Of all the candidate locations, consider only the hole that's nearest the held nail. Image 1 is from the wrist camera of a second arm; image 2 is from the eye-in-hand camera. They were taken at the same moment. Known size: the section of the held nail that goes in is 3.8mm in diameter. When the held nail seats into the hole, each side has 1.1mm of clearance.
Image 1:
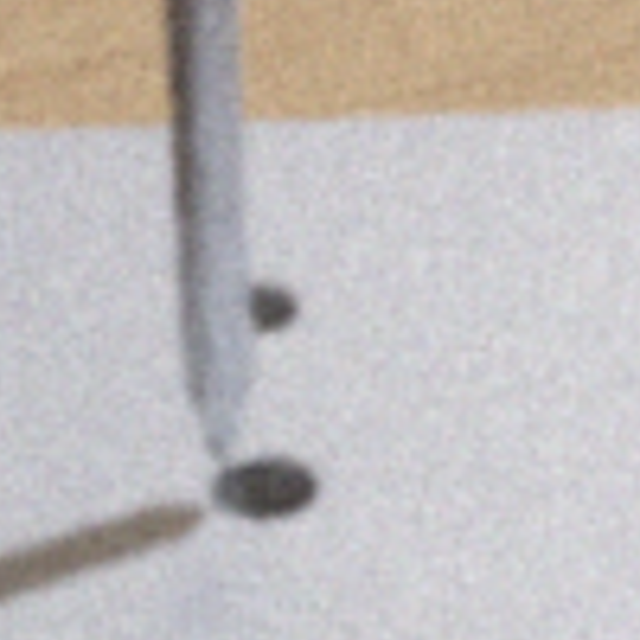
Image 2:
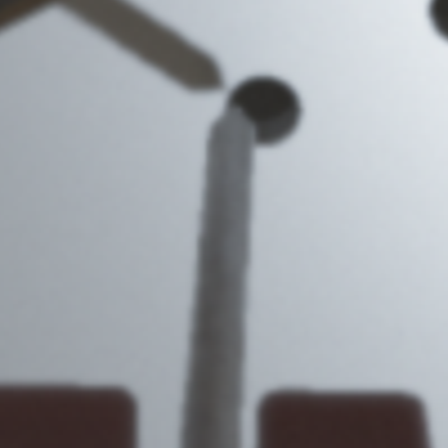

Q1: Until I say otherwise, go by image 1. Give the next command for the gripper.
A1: Shift the held nail 2.3 mm to the right and 1.6 mm away from the viewer. Then push it straight in.
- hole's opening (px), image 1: [263, 485]
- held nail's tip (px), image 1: [221, 467]
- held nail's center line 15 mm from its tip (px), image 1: [211, 240]
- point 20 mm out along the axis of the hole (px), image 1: [258, 179]
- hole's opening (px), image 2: [263, 111]
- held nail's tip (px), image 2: [233, 107]
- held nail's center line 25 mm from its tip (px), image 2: [224, 243]
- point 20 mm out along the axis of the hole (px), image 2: [267, 216]
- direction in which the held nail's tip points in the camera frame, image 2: [0.04, -0.33, 0.94]
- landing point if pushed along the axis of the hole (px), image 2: [233, 95]
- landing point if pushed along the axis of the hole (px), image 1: [222, 503]
